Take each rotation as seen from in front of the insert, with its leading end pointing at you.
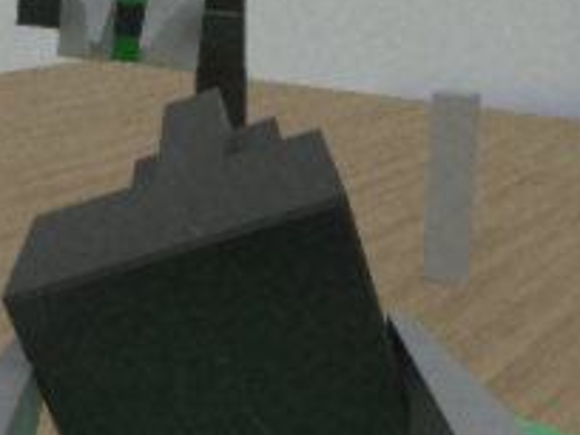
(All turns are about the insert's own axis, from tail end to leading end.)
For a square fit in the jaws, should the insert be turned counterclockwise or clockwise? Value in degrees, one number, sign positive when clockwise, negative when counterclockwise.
-18.1
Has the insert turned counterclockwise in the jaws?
no
